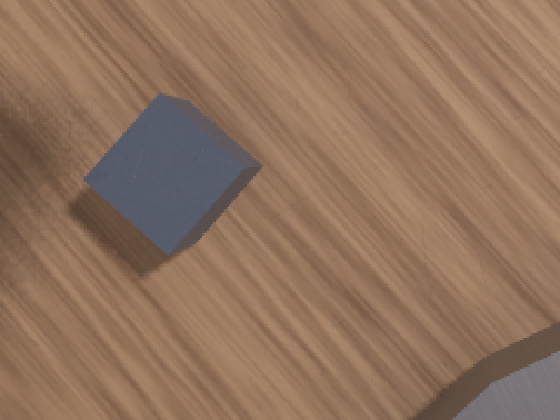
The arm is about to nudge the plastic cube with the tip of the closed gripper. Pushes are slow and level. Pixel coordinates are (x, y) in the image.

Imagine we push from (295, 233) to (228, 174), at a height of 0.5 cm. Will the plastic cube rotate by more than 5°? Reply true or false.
true
